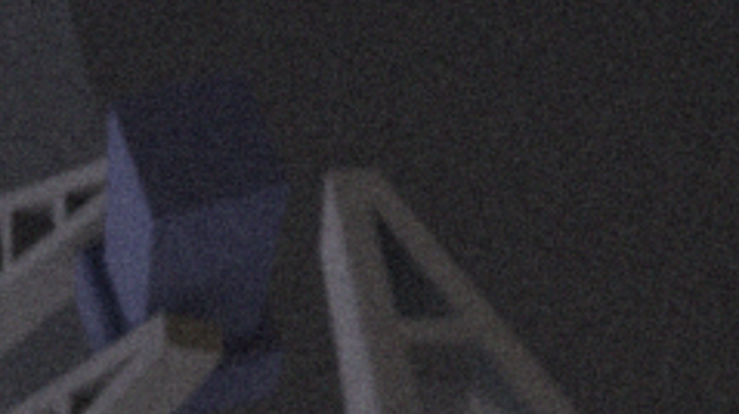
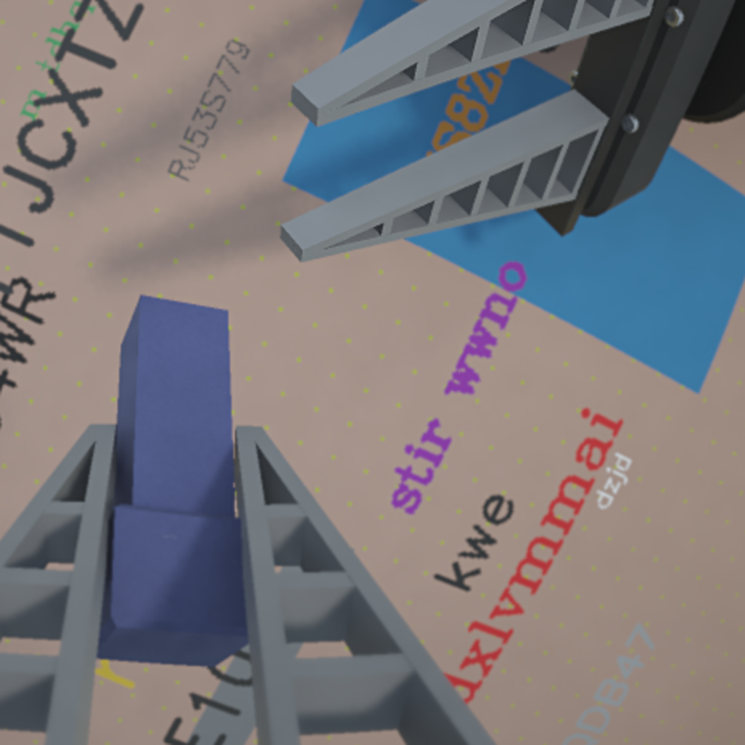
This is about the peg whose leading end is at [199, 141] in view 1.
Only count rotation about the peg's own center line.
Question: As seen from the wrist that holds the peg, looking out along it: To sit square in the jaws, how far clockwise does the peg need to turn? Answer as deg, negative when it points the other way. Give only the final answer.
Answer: -15
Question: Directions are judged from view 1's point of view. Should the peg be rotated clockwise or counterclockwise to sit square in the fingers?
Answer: Clockwise
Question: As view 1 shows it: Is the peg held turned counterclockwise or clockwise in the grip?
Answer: Counterclockwise
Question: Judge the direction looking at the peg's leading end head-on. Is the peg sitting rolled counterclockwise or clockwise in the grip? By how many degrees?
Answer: 15 degrees counterclockwise
